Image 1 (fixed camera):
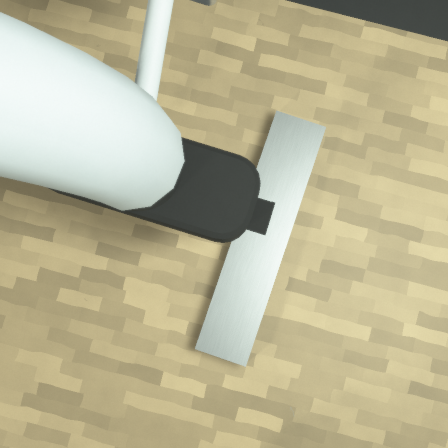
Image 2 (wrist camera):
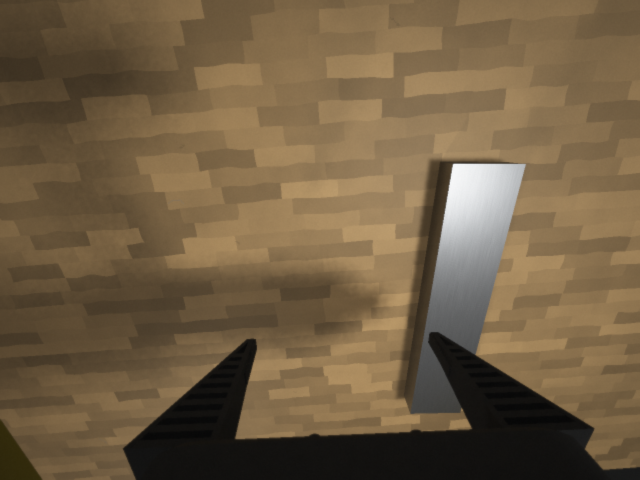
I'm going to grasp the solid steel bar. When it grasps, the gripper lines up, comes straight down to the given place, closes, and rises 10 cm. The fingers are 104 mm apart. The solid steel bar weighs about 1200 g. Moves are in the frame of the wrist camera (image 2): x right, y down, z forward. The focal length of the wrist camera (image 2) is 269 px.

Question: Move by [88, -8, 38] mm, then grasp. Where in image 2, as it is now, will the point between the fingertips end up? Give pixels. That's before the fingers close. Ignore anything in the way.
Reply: [456, 309]

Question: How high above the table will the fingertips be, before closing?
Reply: 13 mm

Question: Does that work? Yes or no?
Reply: Yes

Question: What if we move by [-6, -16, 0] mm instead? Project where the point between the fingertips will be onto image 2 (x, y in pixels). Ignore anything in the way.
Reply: [332, 314]

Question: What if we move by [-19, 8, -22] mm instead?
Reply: [309, 371]
